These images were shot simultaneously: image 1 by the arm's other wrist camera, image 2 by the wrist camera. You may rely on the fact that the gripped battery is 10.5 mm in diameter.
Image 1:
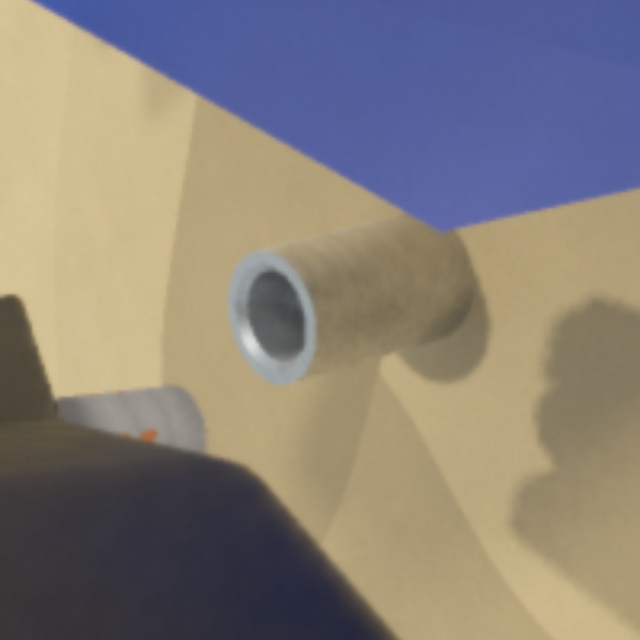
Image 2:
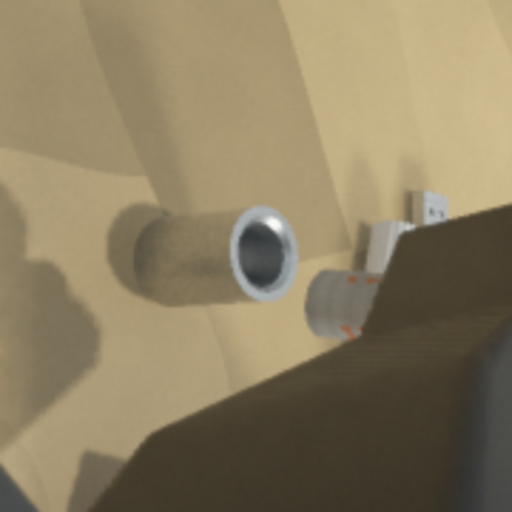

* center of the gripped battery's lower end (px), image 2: (322, 302)
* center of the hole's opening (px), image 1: (269, 318)
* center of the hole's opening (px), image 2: (265, 254)

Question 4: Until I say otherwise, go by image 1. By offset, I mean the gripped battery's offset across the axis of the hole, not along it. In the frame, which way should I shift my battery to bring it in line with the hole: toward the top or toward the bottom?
top

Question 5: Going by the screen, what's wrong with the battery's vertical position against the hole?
It's low
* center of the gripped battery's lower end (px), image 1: (179, 434)
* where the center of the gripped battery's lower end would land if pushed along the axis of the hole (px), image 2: (203, 309)
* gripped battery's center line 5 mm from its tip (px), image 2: (351, 305)

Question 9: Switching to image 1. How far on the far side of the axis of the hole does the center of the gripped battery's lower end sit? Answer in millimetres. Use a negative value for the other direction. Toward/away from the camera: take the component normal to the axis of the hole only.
-15

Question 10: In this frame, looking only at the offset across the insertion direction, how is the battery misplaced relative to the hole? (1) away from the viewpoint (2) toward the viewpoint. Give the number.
2
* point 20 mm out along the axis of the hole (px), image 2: (356, 246)

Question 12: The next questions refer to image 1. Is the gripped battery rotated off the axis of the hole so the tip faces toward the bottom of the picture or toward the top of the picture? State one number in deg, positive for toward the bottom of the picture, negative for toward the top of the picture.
8.4
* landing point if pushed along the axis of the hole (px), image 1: (370, 377)

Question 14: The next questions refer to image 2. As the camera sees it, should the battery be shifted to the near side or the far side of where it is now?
the far side

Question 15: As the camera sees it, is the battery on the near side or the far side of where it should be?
the near side
